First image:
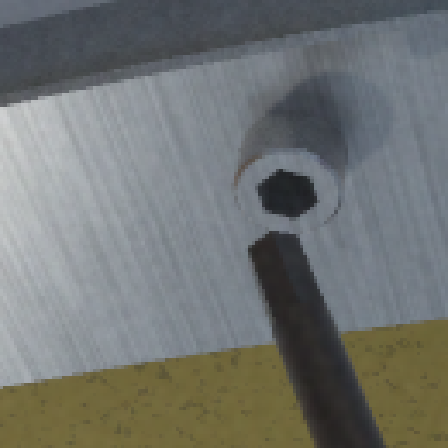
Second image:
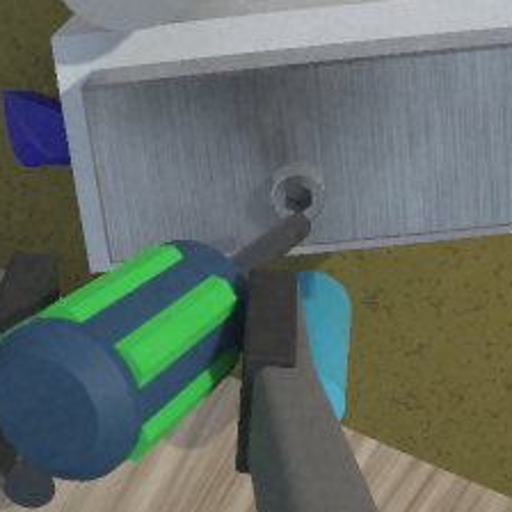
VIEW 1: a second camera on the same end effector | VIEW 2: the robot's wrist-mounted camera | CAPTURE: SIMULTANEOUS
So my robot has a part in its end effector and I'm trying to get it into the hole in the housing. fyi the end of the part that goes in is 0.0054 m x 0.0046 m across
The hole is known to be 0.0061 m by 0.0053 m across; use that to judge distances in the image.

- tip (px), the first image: [272, 249]
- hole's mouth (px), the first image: [287, 194]
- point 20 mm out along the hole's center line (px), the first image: [264, 334]
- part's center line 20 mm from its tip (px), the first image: [334, 408]
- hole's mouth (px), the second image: [297, 198]
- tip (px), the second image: [299, 225]
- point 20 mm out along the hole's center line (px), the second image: [299, 238]
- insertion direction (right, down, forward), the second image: [0.07, -0.31, 0.95]
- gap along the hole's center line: 10 mm
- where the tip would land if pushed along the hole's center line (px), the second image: [298, 205]
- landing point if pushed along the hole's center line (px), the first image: [284, 183]

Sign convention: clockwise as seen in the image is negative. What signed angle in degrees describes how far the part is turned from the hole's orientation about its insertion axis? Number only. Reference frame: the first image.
-10

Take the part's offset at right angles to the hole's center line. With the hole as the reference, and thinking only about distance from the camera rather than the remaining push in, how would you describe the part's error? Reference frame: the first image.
Closer to the camera than the target

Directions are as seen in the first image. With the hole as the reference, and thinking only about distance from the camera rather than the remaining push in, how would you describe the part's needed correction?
Further from the camera

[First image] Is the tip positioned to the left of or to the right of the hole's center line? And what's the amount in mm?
0 mm

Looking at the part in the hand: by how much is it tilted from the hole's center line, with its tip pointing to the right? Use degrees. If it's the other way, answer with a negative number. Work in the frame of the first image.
-21

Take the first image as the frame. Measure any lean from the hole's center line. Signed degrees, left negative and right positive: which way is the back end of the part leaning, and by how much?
+21°

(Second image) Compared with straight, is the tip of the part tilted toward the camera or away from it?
The tip is tilted 8° away from the camera.
